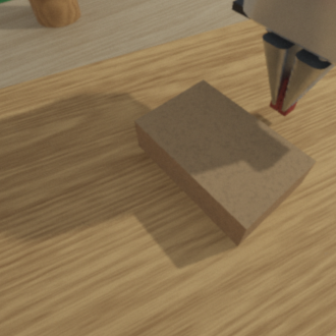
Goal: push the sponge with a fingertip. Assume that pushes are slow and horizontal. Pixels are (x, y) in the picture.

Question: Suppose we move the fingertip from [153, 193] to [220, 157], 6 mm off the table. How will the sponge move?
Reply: It slides along with almost no turn.
